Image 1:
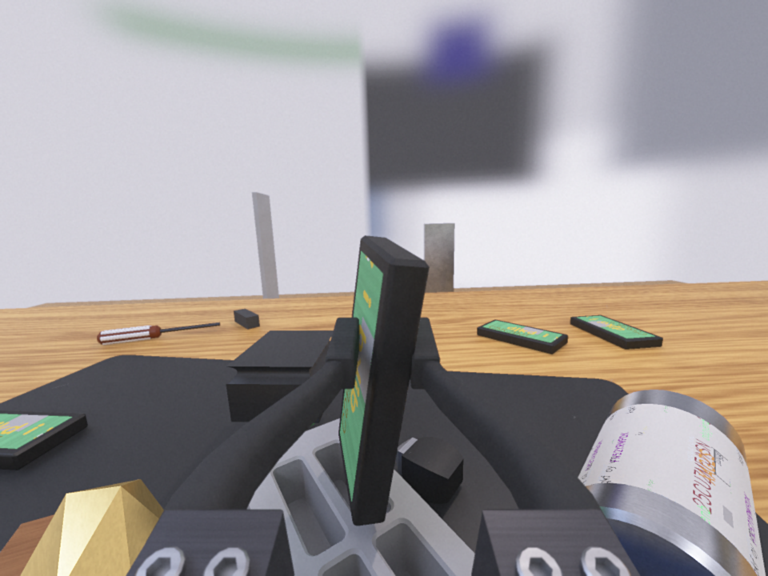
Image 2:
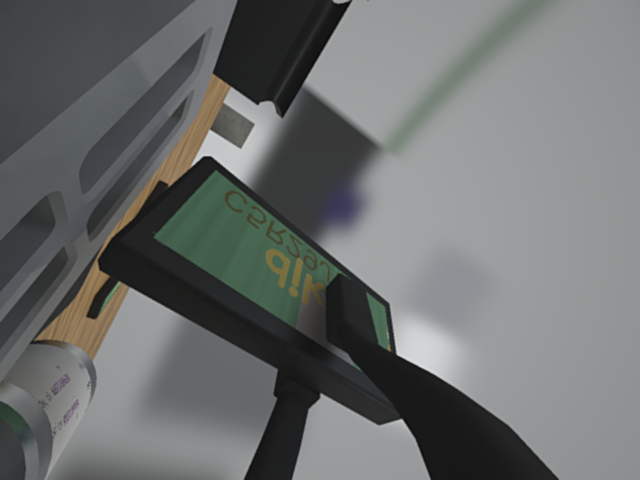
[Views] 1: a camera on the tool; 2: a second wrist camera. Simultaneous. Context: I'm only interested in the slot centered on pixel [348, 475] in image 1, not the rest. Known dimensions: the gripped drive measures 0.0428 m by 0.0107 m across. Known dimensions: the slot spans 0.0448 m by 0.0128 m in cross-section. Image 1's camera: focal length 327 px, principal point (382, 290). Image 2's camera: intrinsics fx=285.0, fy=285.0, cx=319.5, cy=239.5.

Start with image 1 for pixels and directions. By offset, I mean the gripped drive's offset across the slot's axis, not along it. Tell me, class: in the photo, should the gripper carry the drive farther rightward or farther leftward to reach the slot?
It should carry it farther leftward.

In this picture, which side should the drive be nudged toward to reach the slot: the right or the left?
It should be nudged toward the left.

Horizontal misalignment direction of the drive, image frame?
right

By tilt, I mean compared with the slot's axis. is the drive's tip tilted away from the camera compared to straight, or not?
yes

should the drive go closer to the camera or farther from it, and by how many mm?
farther from the camera, 7.6 mm

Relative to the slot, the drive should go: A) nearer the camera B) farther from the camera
B

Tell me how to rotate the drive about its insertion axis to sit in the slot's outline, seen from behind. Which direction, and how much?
Counterclockwise, 19 degrees

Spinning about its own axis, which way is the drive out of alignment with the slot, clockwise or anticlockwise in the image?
It's out clockwise.

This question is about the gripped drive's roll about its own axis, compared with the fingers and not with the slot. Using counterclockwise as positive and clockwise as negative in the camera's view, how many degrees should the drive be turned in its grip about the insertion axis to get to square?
-14°

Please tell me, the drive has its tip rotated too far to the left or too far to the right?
Too far to the left.

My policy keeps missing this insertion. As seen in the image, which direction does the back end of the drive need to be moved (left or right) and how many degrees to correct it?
Left, 9 degrees

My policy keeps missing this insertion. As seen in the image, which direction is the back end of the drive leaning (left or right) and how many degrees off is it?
Right, 9 degrees
